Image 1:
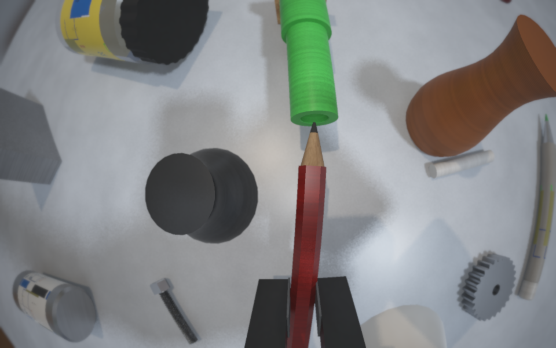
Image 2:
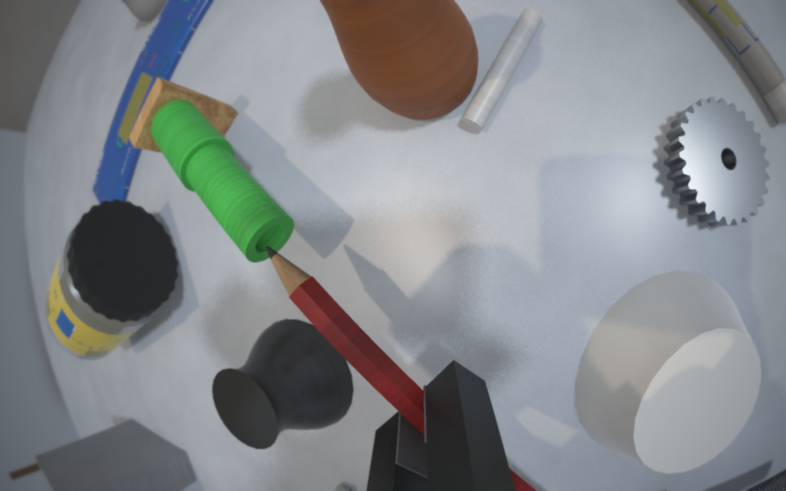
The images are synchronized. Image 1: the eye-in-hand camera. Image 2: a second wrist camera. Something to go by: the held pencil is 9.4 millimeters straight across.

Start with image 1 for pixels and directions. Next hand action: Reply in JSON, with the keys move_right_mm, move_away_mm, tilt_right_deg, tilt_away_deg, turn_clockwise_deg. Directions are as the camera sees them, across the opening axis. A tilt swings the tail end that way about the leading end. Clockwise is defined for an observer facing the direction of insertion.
{"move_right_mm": 0.2, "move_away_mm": 3.5, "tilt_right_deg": 6, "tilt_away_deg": -6, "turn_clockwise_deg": 0}
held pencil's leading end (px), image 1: (314, 122)
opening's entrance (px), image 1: (314, 119)
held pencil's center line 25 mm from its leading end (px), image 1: (310, 196)
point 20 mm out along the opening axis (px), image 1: (317, 175)
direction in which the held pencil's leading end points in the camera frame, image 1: [0.05, -1.00, -0.01]
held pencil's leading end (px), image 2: (266, 247)
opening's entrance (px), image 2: (270, 239)
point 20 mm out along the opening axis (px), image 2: (316, 289)
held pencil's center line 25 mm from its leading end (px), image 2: (327, 316)
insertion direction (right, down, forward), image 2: [-0.72, -0.65, 0.23]
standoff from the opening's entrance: 2.4 mm
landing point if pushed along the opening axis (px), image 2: (261, 241)
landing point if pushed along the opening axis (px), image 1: (313, 115)
